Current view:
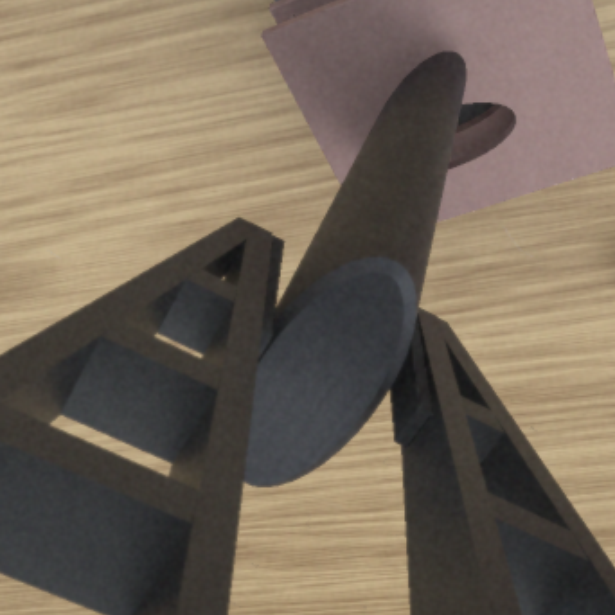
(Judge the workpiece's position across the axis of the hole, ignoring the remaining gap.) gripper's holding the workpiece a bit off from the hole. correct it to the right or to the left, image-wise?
to the right

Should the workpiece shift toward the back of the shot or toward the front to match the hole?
Toward the back

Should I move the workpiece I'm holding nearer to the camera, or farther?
I should move it farther.

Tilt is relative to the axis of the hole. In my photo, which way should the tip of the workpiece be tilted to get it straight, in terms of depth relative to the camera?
Toward the camera

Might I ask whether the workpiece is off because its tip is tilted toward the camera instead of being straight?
No

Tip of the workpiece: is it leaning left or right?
Right.

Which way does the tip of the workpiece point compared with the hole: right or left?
Right

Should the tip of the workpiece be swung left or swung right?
It should be swung left.

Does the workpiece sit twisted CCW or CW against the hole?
It sits twisted 37° CCW.
